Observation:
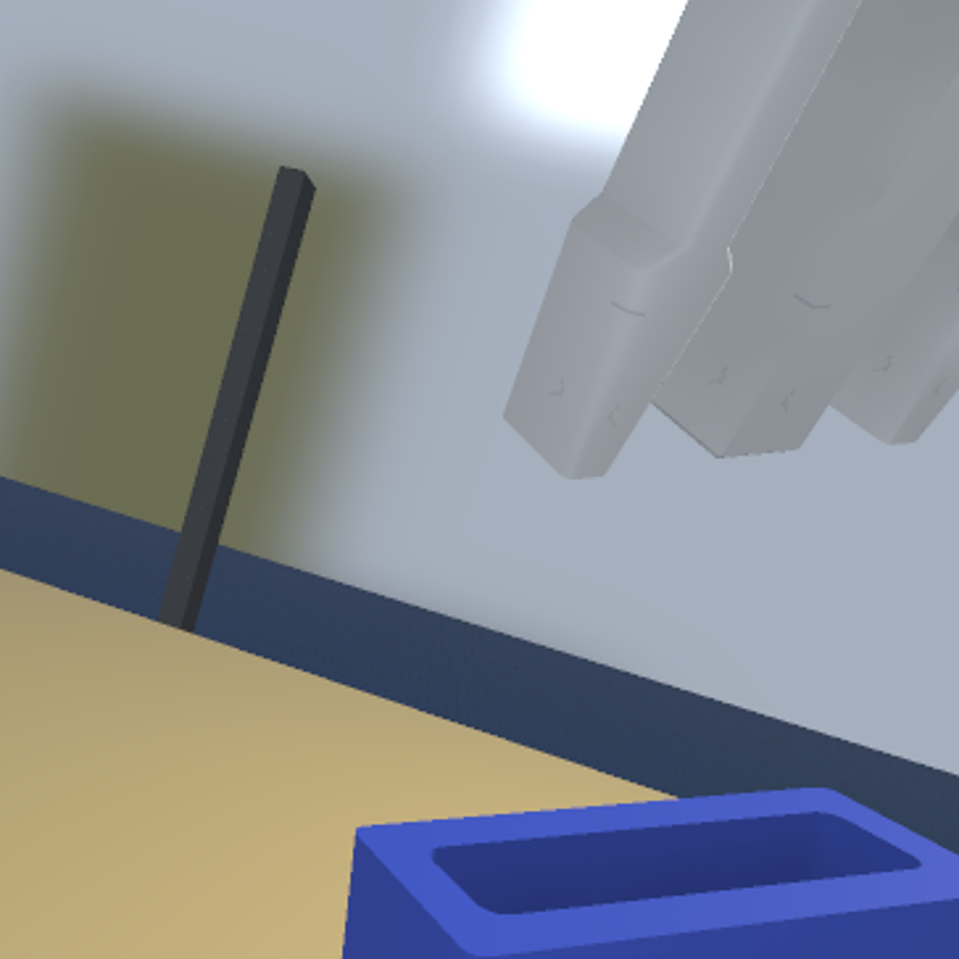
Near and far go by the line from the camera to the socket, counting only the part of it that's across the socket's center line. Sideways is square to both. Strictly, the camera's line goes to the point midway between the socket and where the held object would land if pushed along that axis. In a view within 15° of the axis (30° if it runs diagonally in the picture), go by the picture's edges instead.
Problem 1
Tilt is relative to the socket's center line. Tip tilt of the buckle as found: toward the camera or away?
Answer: As found, the tip is tilted 21.1° away from the camera.
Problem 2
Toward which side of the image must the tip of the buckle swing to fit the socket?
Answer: Right
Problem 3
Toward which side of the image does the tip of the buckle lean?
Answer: Left
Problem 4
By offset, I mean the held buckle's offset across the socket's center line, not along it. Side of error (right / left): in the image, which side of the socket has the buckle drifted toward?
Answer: Left
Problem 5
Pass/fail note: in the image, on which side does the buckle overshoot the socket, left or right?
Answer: Left
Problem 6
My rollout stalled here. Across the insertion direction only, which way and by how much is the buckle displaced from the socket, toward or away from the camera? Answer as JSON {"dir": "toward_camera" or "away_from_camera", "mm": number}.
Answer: {"dir": "away_from_camera", "mm": 3.0}
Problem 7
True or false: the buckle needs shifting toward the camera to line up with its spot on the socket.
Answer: True
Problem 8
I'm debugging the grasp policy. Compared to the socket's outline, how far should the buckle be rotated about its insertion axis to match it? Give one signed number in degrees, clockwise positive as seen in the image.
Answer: 6.6°
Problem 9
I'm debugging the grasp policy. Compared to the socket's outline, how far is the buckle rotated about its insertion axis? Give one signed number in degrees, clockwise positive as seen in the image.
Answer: -6.6°
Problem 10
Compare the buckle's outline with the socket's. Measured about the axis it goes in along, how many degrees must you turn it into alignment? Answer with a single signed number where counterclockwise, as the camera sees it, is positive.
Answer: -6.6 degrees
